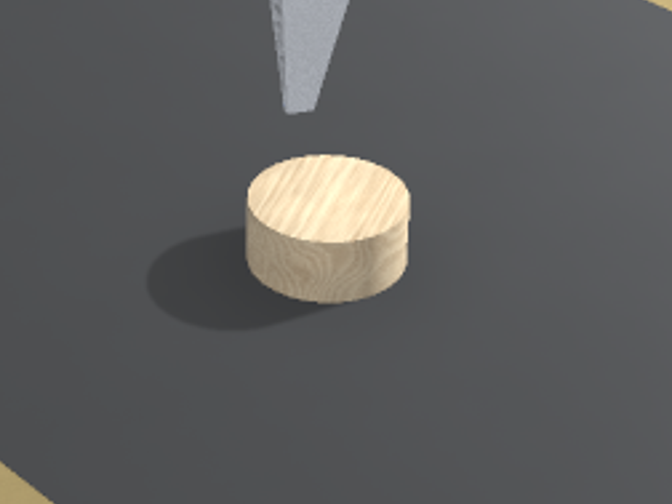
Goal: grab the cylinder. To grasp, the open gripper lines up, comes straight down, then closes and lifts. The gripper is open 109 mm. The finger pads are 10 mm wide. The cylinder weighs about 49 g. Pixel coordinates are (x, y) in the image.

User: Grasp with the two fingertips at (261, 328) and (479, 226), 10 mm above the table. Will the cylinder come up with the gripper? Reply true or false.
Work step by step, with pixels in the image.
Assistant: Way in: clear.
The fingers overlap it by 17 mm from their tips.
They only catch its edge, so the first finger pushes it aside.
Answer: false
